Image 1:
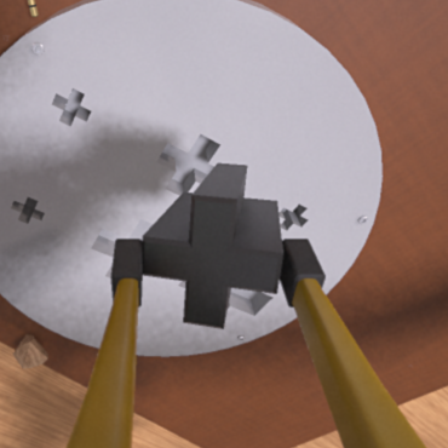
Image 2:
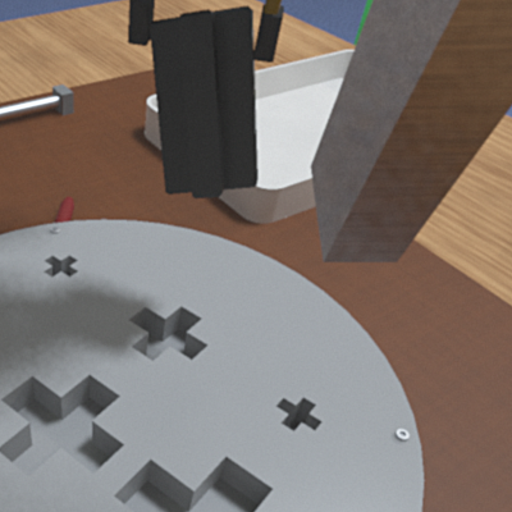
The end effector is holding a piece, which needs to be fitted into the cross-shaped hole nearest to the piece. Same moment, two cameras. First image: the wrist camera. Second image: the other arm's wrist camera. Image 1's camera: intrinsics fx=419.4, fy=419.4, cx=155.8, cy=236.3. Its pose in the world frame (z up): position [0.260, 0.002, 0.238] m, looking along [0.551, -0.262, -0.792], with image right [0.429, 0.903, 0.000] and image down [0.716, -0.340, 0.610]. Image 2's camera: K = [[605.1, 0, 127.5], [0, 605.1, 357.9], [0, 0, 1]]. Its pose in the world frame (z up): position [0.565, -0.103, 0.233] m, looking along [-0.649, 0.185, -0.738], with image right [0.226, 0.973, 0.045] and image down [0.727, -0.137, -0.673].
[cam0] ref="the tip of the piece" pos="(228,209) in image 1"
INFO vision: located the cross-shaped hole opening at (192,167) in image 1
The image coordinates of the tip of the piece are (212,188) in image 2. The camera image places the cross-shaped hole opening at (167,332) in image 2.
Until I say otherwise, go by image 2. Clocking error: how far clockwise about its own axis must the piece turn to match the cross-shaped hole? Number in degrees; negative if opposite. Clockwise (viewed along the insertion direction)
28
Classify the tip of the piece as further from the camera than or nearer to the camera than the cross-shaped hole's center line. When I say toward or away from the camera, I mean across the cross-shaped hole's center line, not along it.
further
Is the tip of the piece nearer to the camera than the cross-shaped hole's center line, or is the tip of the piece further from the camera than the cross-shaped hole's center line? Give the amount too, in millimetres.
further, 17.6 mm
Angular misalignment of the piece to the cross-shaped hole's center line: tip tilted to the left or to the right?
right
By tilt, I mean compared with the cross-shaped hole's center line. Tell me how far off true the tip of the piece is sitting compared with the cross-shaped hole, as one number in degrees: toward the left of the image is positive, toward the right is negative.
-13°
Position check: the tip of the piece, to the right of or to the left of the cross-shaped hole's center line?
right
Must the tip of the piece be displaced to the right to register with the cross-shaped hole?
no
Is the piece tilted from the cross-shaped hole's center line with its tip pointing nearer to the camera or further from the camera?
nearer
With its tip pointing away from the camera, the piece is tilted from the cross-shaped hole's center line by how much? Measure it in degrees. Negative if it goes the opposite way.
-21
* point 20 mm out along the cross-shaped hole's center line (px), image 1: (194,185)
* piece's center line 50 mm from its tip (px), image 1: (213,249)
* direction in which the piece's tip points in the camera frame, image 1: [0.24, -0.30, 0.92]
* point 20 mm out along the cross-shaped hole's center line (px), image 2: (171,301)
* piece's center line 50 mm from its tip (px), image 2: (203,55)
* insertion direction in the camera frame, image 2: [-0.05, 0.67, 0.74]
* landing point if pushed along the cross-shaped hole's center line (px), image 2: (191,310)
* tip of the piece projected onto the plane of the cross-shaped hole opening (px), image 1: (210,137)
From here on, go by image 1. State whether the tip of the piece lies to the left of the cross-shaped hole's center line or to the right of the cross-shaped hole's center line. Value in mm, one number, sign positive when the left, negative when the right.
-13.0
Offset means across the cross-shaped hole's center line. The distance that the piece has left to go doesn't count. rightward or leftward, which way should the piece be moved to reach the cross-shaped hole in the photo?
leftward
